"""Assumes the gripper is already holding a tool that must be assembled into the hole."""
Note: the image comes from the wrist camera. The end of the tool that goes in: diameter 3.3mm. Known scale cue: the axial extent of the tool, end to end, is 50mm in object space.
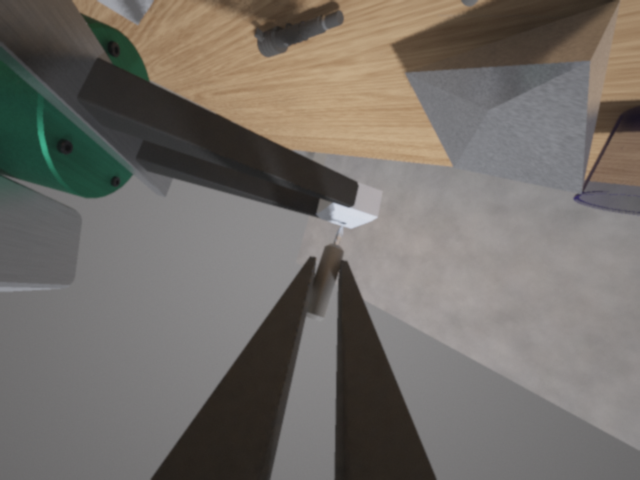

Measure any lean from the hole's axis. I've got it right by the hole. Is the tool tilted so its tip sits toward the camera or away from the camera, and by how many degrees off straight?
Tip away from the camera, 6°

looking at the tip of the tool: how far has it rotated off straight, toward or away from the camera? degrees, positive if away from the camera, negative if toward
+6°

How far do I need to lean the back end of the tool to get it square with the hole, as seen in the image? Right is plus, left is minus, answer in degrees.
5°
